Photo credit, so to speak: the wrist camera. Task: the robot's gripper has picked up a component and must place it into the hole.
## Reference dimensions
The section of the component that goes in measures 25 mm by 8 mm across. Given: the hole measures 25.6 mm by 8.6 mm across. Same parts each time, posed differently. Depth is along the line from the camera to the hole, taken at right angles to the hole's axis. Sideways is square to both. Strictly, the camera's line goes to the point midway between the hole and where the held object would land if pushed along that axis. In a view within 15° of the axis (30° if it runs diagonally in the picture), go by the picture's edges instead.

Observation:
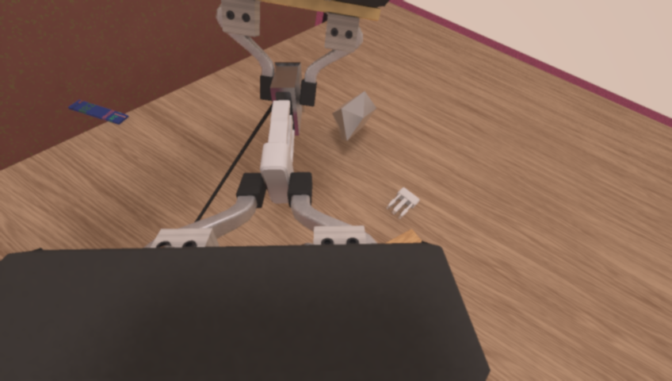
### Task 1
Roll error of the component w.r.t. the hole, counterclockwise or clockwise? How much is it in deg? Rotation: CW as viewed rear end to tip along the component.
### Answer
0°
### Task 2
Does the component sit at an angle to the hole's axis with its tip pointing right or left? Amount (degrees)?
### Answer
Left, 4°

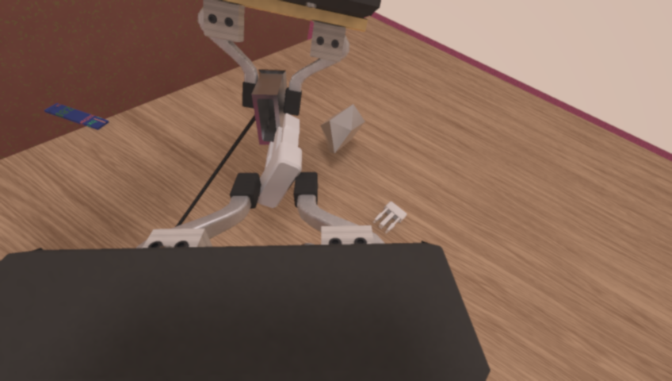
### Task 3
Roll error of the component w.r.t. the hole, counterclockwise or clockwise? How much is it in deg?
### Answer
Clockwise, 29°
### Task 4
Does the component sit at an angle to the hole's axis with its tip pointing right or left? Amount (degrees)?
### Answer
Left, 2°
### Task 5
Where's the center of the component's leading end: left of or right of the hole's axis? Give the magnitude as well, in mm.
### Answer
Right, 9.8 mm

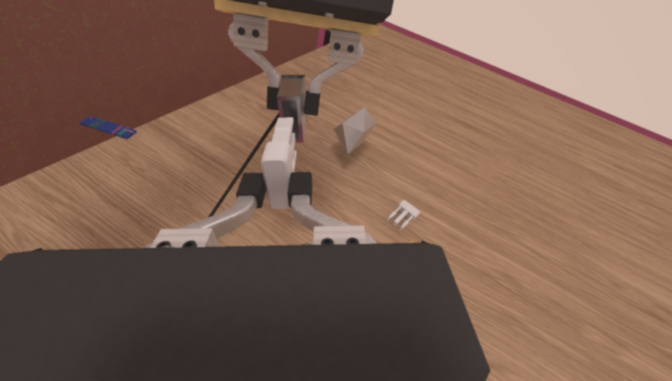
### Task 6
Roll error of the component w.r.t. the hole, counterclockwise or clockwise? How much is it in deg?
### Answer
0°
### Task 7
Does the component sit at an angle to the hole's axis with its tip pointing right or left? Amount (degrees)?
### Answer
0°
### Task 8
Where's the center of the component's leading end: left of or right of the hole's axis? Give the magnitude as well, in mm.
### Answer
0.0 mm

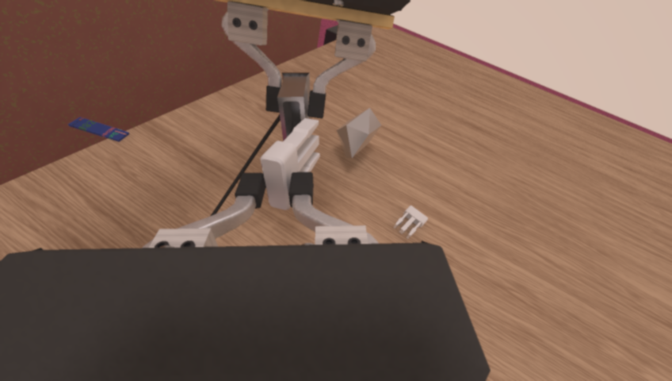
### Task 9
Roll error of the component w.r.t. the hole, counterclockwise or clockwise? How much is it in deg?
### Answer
0°
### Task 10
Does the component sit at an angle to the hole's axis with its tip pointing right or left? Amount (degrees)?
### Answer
Right, 20°
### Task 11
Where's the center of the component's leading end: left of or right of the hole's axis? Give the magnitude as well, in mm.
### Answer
Right, 11.1 mm

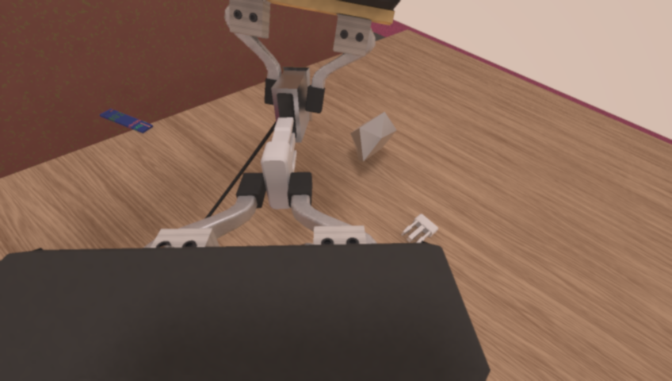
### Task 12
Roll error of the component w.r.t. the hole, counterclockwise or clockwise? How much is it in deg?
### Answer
0°
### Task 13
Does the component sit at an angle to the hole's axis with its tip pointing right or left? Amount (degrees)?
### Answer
Left, 6°
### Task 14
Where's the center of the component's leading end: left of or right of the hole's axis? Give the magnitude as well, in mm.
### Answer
Right, 4.6 mm

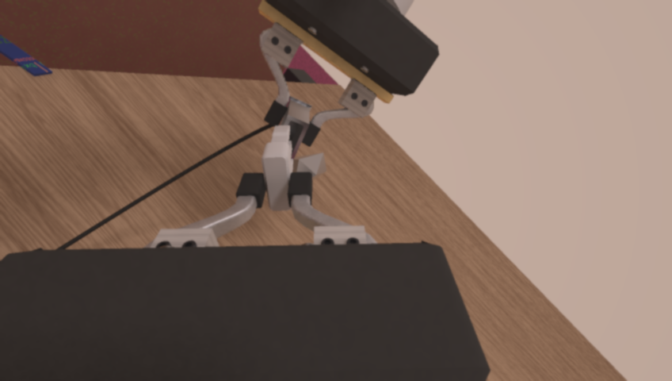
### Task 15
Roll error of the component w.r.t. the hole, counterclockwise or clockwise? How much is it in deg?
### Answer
Counterclockwise, 26°
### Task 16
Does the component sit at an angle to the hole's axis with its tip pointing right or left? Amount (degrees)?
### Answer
0°
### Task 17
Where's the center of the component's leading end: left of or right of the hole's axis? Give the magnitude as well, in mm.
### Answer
Left, 2.5 mm

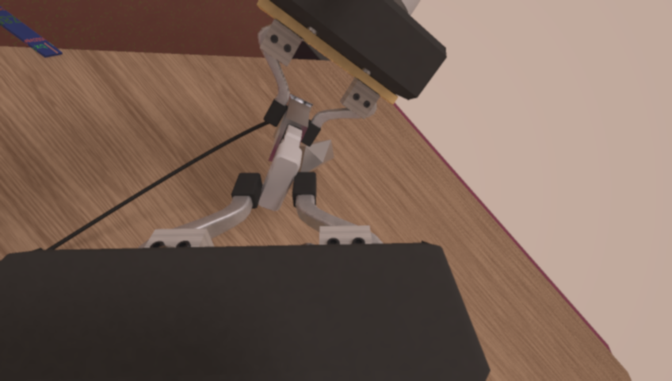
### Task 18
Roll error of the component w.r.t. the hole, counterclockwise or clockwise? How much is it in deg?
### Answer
0°
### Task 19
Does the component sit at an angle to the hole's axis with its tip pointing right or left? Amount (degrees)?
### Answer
Right, 1°
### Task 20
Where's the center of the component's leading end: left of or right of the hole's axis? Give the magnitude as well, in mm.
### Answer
Right, 0.4 mm

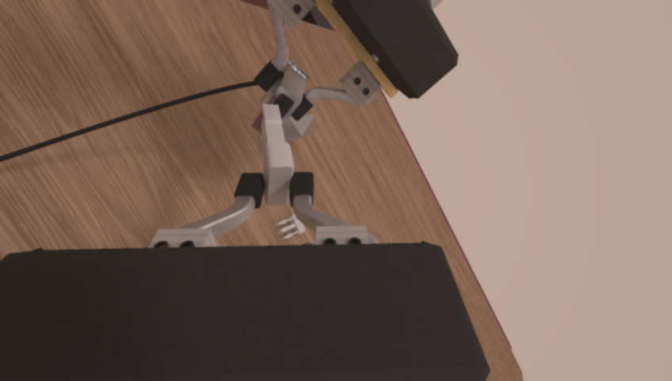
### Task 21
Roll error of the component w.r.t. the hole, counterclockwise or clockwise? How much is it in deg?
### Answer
Counterclockwise, 27°
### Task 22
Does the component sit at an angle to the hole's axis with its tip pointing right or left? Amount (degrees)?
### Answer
Left, 18°
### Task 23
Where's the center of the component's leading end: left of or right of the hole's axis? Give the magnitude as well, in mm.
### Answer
Left, 1.6 mm
